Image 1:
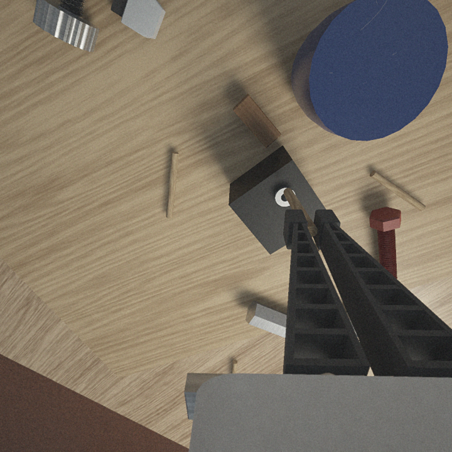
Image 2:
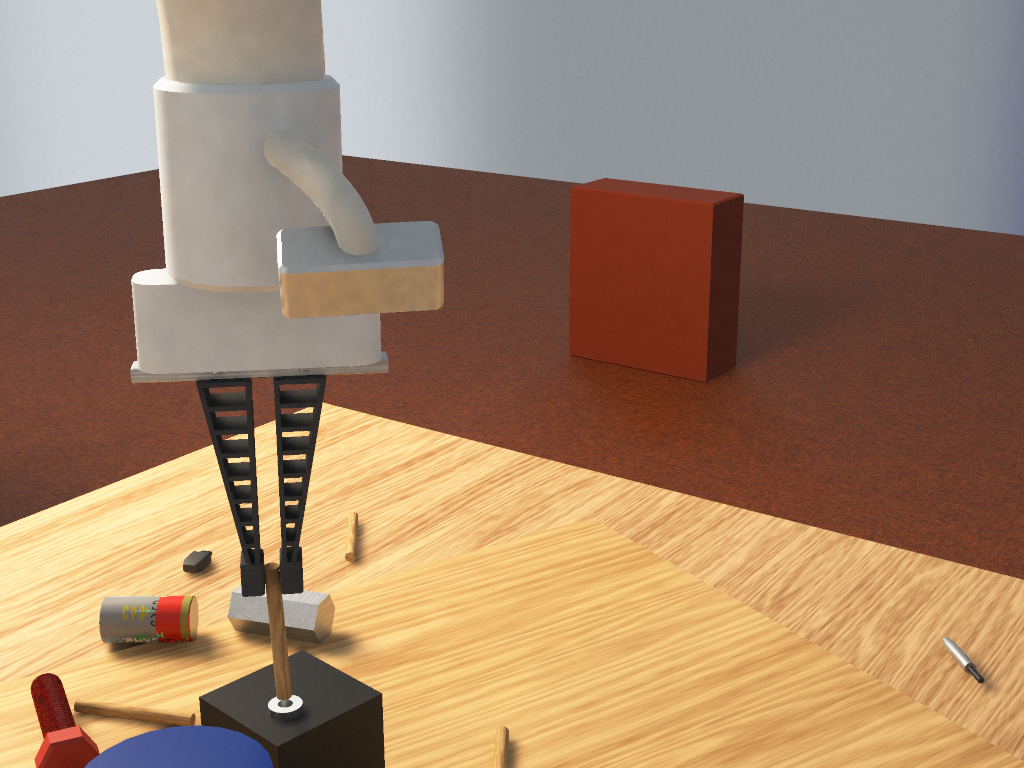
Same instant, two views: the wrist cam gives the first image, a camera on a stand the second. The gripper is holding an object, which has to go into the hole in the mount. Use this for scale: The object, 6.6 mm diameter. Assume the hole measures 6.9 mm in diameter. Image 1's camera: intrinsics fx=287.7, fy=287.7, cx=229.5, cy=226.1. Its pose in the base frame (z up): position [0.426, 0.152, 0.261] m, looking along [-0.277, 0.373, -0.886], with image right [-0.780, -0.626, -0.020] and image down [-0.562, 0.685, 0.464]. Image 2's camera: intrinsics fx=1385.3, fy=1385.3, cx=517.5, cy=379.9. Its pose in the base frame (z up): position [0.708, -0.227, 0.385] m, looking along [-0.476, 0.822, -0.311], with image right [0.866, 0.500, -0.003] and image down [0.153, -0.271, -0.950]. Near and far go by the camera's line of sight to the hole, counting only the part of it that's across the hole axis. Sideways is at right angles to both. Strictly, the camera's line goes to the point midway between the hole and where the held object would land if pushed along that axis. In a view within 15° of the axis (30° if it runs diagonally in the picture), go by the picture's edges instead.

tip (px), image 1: (287, 192)
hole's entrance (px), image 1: (285, 197)
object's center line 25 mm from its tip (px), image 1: (295, 204)
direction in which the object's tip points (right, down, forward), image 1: [-0.01, -0.43, 0.90]
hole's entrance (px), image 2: (285, 703)
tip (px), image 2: (284, 696)
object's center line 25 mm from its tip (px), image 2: (279, 647)
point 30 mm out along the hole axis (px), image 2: (281, 644)
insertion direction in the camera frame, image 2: [0.00, 0.95, 0.31]
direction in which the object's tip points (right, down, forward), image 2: [0.03, 0.94, 0.35]
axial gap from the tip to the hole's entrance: 8 mm
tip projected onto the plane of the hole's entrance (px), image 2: (285, 712)
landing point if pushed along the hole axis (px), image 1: (286, 188)
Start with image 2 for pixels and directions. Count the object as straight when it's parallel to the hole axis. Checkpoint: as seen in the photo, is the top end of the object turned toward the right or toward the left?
left
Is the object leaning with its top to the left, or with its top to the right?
Top to the left
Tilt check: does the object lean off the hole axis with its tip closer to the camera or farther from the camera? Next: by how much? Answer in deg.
2° farther
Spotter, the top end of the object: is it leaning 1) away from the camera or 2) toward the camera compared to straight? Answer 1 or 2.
2
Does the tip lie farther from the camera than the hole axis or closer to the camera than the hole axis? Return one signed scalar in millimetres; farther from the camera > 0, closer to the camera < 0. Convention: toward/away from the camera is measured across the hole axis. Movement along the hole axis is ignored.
-7
